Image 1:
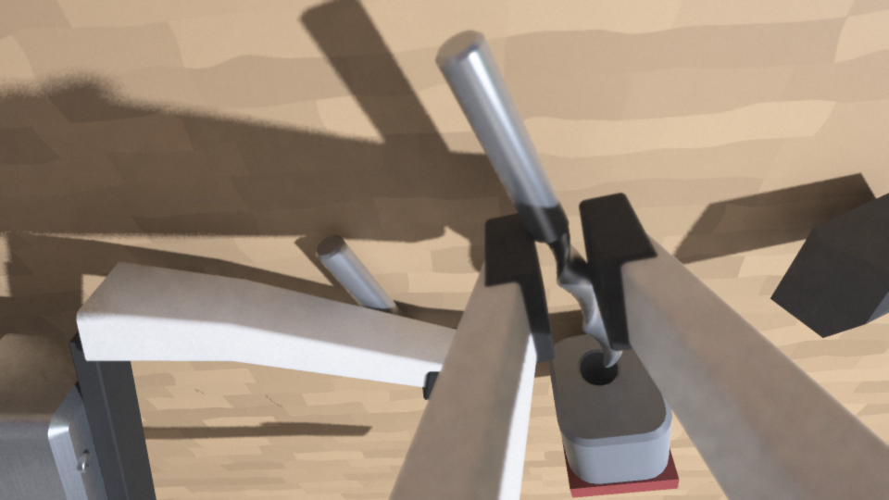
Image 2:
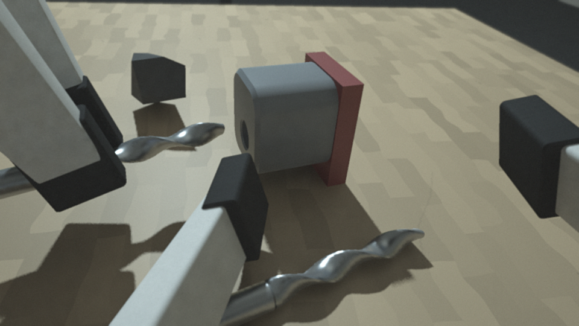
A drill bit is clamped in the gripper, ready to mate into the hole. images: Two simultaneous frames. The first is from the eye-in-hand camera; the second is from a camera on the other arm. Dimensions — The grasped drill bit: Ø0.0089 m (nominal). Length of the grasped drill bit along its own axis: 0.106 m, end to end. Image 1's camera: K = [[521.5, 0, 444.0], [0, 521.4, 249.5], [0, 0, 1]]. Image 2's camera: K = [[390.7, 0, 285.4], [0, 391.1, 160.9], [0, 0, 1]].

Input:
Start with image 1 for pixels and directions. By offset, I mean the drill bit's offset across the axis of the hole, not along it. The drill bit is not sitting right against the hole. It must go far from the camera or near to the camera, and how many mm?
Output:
Far from the camera, by 0.7 mm.
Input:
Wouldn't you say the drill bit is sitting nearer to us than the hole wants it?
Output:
Yes
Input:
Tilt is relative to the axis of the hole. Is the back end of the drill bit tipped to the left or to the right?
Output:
left
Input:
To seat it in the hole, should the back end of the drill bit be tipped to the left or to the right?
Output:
right
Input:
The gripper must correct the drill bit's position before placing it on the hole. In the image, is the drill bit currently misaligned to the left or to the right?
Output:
To the right
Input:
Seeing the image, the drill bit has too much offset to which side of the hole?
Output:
The right
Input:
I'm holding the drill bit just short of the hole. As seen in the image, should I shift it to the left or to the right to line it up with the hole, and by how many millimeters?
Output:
To the left, 4.6 mm
